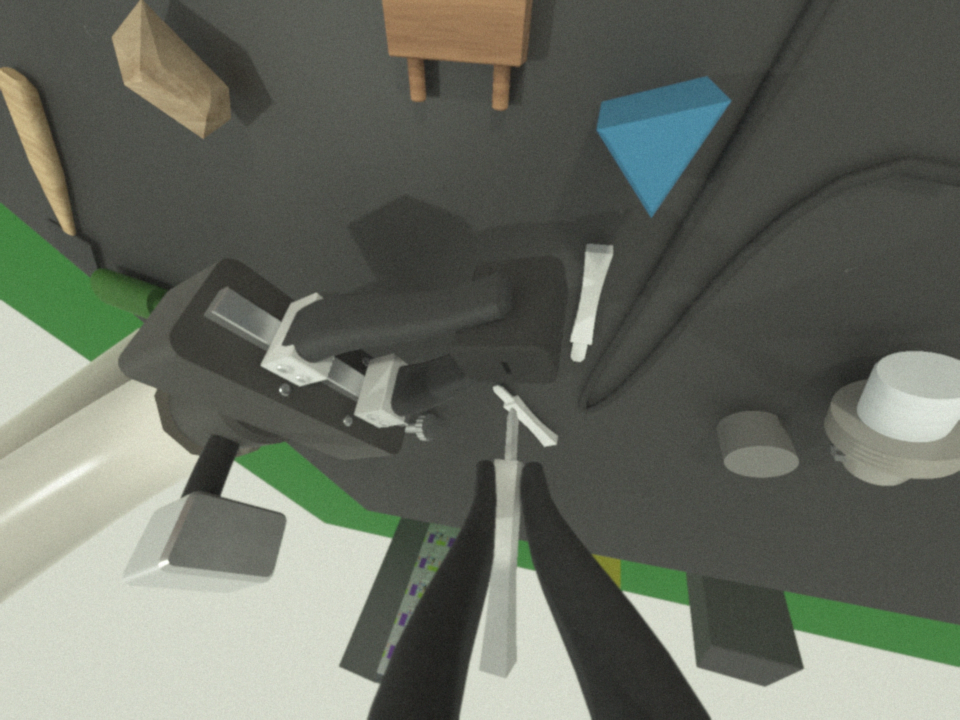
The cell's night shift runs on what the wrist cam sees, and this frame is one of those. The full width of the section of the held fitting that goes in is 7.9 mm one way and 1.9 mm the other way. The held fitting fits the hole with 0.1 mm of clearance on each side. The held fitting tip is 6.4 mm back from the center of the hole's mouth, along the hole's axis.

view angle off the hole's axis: 62°
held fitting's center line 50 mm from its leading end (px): [504, 567]
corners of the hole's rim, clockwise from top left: [500, 361], [506, 361], [512, 374], [506, 374]
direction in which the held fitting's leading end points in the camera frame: [0.09, -0.93, 0.36]
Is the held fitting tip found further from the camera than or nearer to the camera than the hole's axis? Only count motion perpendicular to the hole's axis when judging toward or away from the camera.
further
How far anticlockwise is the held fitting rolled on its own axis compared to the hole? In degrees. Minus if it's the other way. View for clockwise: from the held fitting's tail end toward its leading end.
-1
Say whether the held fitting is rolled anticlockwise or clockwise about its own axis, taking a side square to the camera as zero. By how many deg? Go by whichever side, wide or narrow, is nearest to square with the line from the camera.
anticlockwise, 16°
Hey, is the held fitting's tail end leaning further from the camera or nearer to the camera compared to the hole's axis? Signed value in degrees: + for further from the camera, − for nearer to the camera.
8
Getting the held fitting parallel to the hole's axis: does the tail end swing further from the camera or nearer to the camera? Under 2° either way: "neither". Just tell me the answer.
nearer
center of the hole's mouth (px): [506, 368]
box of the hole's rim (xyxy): [500, 361, 512, 374]
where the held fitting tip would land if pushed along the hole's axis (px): [516, 393]
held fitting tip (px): [513, 409]
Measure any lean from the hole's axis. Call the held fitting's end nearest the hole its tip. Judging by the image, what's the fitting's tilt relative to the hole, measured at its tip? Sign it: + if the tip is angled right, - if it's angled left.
-7°
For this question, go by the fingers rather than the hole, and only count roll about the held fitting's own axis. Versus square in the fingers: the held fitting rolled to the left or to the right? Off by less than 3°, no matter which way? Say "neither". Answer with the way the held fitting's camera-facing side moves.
left
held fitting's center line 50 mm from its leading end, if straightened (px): [484, 566]
